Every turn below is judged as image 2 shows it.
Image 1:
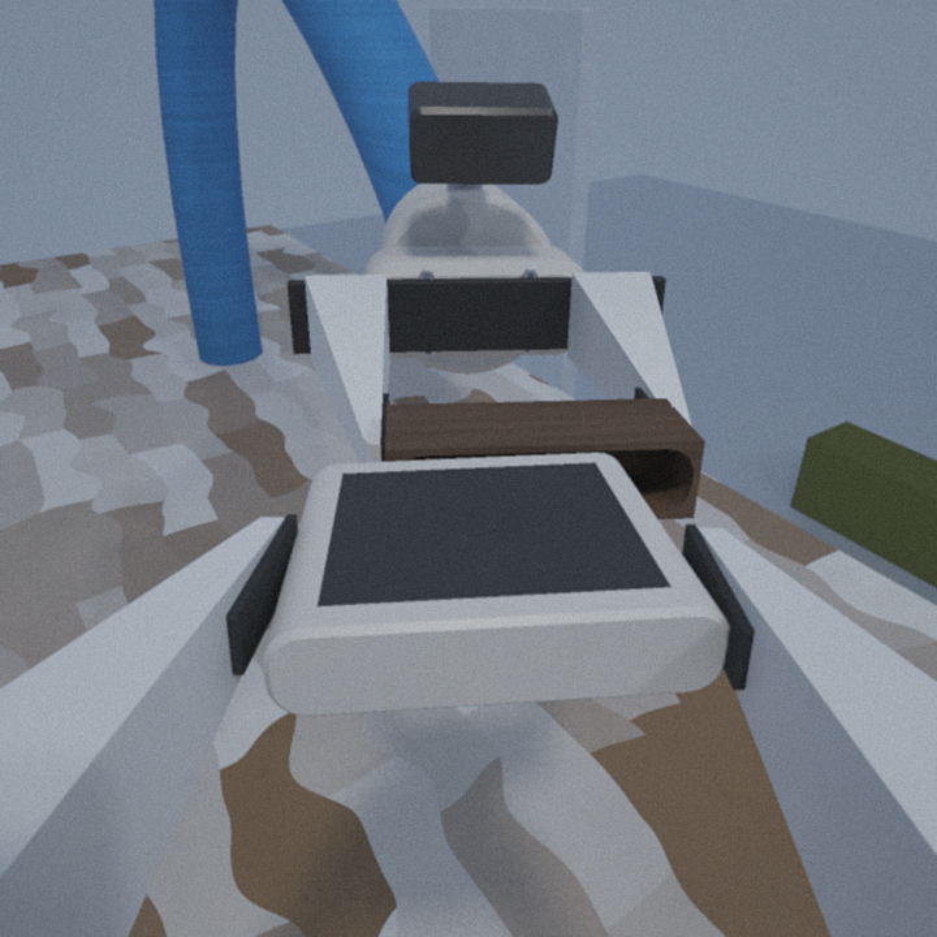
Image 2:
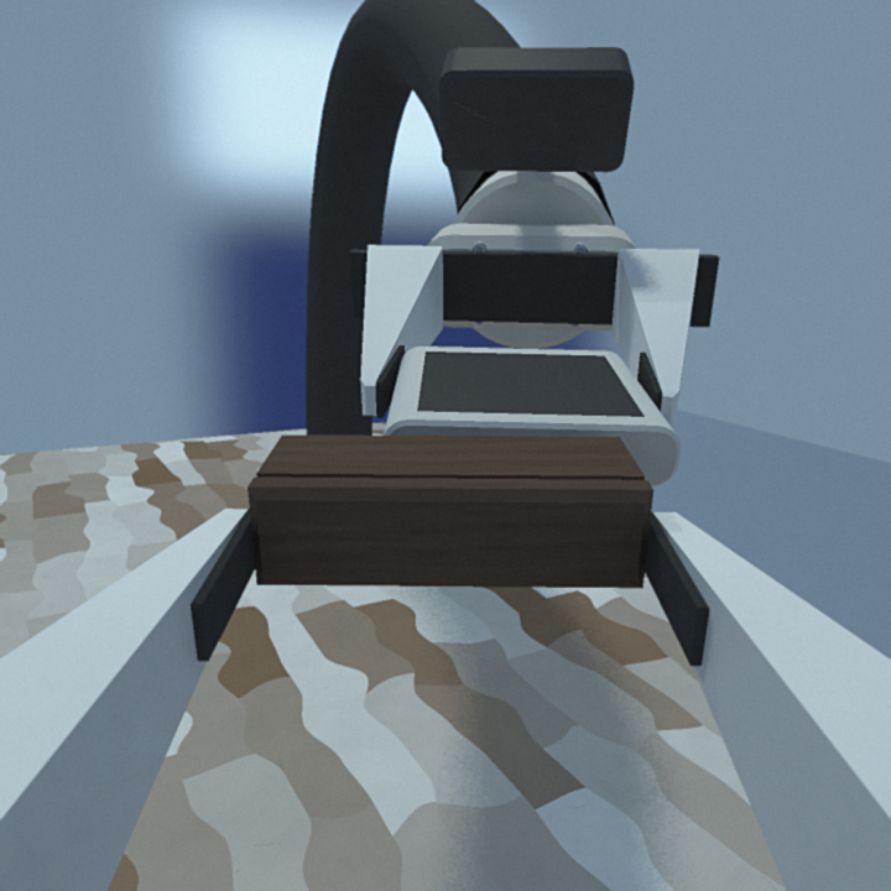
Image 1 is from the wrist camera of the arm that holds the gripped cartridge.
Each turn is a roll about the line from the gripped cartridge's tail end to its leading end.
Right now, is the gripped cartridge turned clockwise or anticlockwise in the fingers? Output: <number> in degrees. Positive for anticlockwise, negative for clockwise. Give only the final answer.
-2
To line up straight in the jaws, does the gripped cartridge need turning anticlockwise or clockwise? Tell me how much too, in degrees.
anticlockwise, 2°
